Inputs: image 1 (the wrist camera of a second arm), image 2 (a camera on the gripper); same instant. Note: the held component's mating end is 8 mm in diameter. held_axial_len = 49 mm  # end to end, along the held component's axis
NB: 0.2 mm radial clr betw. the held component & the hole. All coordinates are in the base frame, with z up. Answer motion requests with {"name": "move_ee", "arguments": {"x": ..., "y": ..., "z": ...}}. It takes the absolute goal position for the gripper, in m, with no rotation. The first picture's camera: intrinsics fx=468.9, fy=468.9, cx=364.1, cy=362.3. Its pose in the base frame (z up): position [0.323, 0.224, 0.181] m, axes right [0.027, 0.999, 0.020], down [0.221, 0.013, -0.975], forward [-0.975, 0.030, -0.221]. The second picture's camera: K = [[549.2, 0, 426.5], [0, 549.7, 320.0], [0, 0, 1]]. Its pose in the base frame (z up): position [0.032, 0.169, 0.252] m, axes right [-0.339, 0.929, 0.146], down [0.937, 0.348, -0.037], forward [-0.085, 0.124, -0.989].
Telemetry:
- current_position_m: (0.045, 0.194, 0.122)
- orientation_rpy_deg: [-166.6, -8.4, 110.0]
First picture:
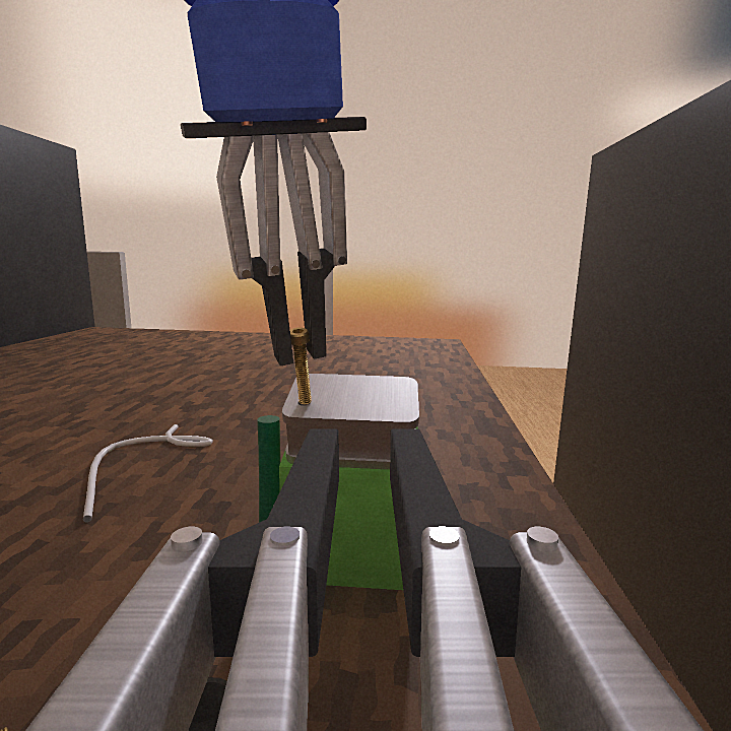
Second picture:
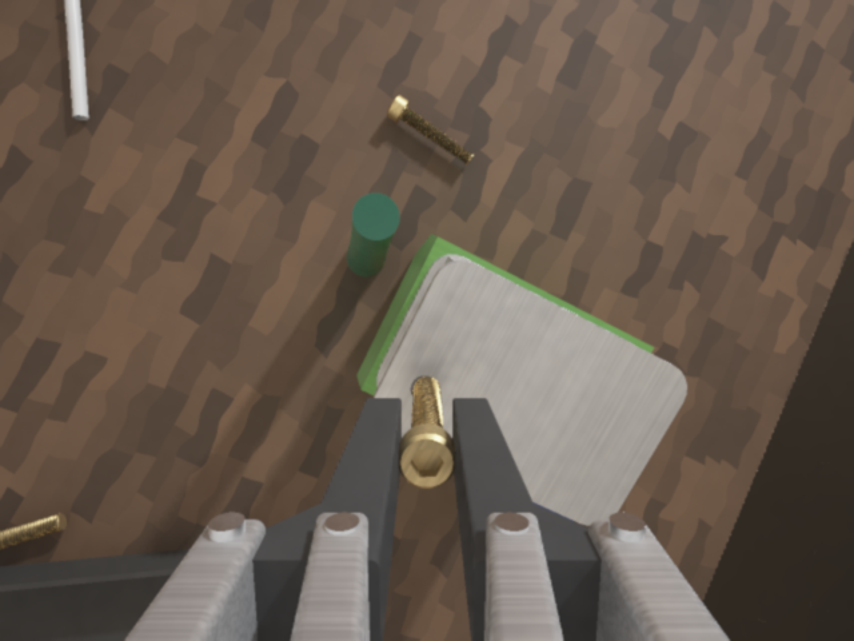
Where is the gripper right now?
(0.045, 0.194, 0.122)

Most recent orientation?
[-166.6, -8.4, 110.0]
